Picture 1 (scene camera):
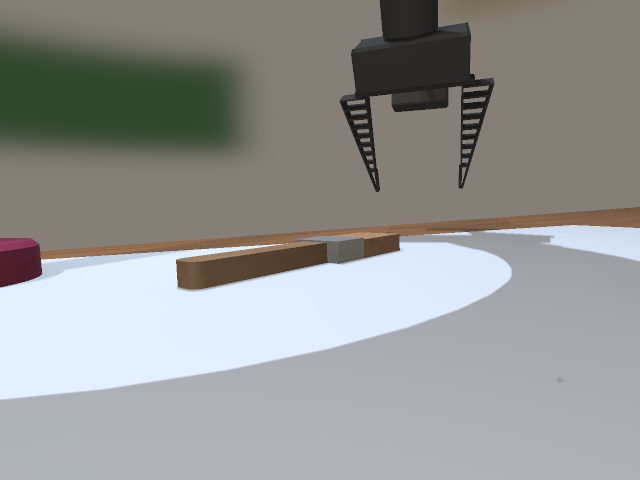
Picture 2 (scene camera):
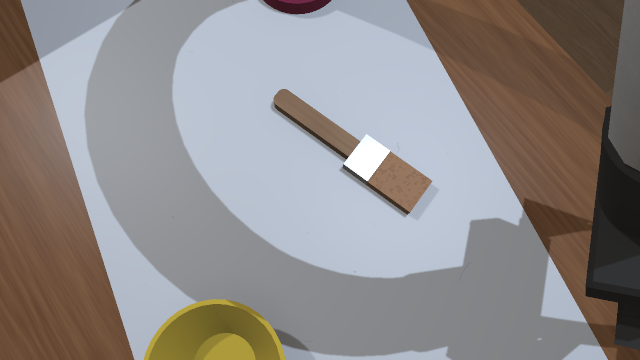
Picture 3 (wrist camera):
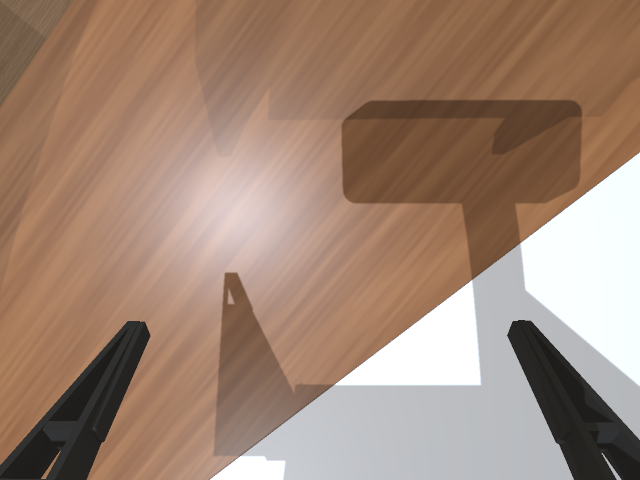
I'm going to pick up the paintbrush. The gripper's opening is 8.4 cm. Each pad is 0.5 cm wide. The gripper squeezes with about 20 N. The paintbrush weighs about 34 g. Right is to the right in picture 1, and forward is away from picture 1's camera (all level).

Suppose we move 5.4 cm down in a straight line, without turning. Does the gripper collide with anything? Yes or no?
Yes
